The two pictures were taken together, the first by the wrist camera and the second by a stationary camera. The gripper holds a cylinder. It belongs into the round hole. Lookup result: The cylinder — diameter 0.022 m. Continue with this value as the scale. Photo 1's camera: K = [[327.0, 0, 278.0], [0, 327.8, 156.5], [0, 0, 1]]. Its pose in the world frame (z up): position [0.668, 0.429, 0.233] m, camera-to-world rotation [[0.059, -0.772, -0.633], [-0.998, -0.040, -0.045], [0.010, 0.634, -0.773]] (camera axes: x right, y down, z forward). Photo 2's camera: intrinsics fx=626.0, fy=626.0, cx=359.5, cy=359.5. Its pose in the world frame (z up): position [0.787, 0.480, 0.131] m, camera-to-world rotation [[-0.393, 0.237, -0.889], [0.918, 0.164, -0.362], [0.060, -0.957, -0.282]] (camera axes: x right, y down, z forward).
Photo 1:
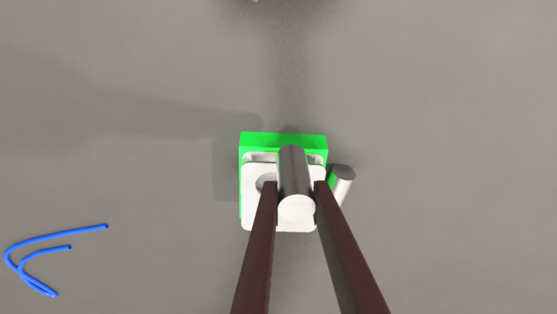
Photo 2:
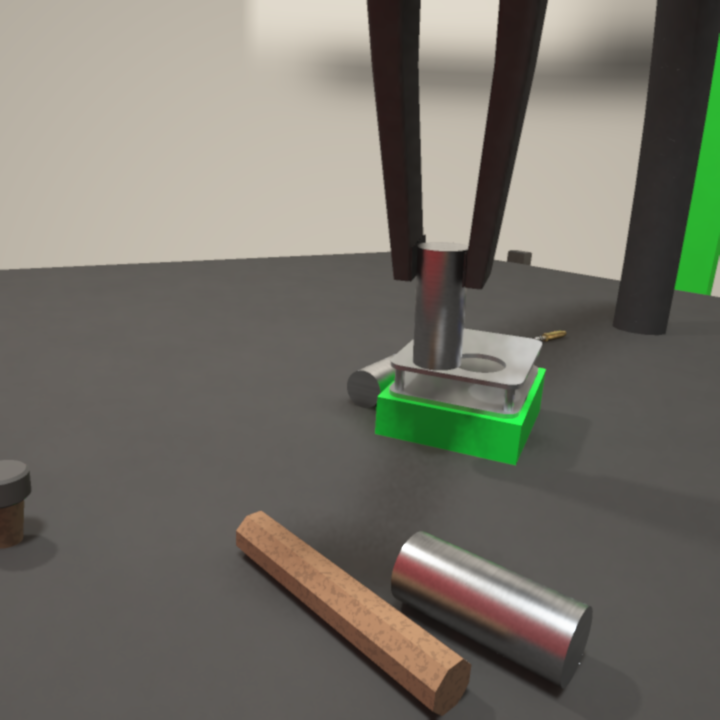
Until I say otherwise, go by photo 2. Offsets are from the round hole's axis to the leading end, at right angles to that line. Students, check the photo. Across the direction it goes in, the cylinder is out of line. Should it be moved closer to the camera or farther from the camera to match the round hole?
Farther

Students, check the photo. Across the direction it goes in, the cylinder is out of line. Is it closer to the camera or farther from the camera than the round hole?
Closer

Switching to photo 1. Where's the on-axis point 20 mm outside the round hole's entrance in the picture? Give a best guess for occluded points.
[272, 202]

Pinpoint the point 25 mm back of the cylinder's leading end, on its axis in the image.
[293, 179]

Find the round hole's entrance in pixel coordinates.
[272, 185]

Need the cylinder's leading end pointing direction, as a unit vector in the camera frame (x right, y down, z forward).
[-0.03, -0.57, 0.82]

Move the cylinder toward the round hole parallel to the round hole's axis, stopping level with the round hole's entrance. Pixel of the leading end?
[290, 149]

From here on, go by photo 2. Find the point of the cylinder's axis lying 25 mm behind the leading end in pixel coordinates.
[439, 308]

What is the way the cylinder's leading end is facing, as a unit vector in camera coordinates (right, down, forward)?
[-0.01, 0.94, 0.35]

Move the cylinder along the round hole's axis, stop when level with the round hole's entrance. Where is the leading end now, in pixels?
[435, 382]

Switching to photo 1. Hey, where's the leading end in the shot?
[291, 157]

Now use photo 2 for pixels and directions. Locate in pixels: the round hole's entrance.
[478, 362]

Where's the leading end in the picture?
[436, 361]
